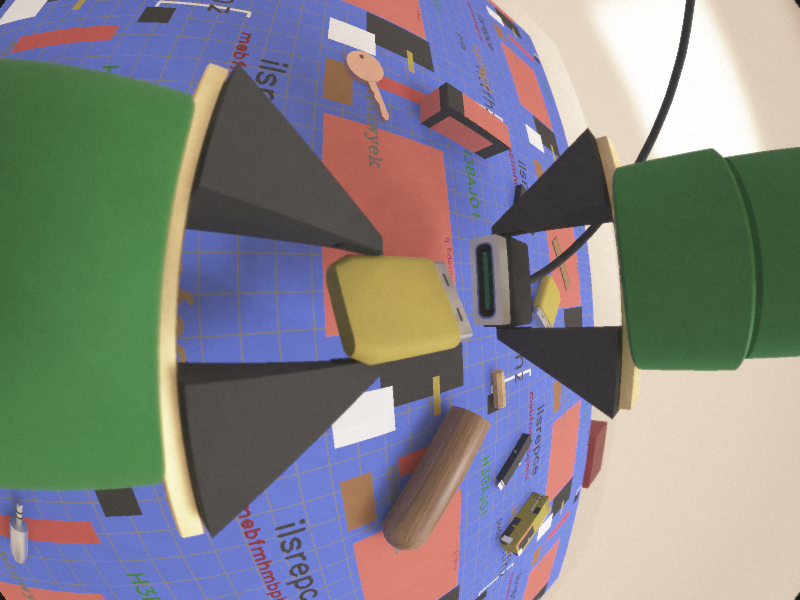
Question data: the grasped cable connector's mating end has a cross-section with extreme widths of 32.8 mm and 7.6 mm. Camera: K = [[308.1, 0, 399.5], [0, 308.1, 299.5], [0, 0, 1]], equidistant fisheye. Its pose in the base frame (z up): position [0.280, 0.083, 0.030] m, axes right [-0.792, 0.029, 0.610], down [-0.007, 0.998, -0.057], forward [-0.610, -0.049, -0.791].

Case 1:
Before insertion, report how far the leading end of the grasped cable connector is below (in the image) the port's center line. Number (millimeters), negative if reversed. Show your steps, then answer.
Leading end at [452, 300], port at [485, 280]
Gap along the axis ≈ 24.6 mm
Pushed straight in, it lands at [484, 301]
Its miss has a component of 21.2 px toward the bottom of the picture
Scale that way ≈ 2.22 px/mm
Offset = 21.2 / 2.22 = 9.5 mm
Answer: 9.5

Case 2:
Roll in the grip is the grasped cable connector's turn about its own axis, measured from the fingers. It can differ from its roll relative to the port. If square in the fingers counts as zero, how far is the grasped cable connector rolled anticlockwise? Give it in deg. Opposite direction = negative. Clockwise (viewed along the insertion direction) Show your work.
Across its leading end, its midline runs from [438, 264] to [467, 340]
Square in the fingers, that would run from [449, 258] to [455, 342]
So it's rolled about 23° anticlockwise
Answer: 23

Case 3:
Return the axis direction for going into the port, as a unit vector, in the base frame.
[-0.99, 0.00, -0.11]

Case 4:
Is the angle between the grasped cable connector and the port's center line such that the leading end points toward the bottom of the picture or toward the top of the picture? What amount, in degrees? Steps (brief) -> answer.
Leading end at [452, 300]
30 mm back along its center line: [389, 305]
If it were straight, that would be at [395, 299]
The difference has a component of 6.3 px toward the bottom of the picture
At about 3.12 px/mm, that's 6.3 / 3.12 = 2.0 mm
Its back end leans asin(2.0 / 30) = 4° that way, so its leading end points toward the top of the picture
Answer: 4° up

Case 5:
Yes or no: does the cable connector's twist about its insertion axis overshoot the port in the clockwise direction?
No

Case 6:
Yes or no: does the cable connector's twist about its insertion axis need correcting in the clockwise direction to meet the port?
Yes

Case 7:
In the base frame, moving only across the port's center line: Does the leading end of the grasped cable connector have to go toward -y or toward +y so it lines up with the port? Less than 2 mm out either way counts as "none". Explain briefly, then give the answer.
Move toward the bottom of the picture ≈ -9.5 mm, along [0.01, 0.99, -0.13]
Move away from the viewer ≈ 0.4 mm, along [0.11, -0.13, -0.99]
y: -9.5 × 0.99 + 0.4 × -0.13 = -9.5 mm
Answer: -y

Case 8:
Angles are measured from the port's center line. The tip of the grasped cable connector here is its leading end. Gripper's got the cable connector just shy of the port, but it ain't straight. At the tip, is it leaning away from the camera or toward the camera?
Toward

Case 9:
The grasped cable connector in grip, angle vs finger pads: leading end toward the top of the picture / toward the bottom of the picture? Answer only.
Up

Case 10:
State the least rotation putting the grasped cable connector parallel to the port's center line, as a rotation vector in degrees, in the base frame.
[0, -7, -3]

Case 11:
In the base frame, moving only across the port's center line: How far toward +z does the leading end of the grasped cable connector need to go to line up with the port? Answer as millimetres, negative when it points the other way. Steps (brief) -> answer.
Move toward the bottom of the picture ≈ -9.5 mm, along [0.01, 0.99, -0.13]
Move away from the viewer ≈ 0.4 mm, along [0.11, -0.13, -0.99]
z: -9.5 × -0.13 + 0.4 × -0.99 = 0.8 mm
Answer: 0.8

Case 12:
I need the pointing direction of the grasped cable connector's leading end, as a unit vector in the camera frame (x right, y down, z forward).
[0.80, -0.05, 0.60]

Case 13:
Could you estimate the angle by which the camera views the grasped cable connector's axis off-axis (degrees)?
43

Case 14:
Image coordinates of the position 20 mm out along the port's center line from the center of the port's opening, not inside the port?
[460, 277]
